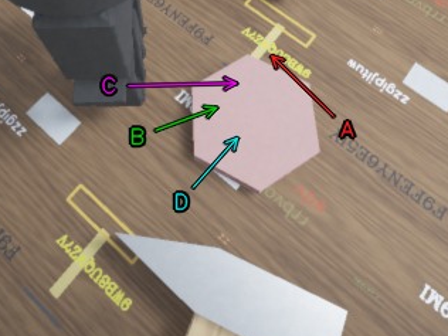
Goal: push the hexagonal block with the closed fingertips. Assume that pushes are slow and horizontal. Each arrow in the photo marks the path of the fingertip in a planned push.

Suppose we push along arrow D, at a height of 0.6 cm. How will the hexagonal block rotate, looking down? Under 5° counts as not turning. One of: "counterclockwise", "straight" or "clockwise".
straight
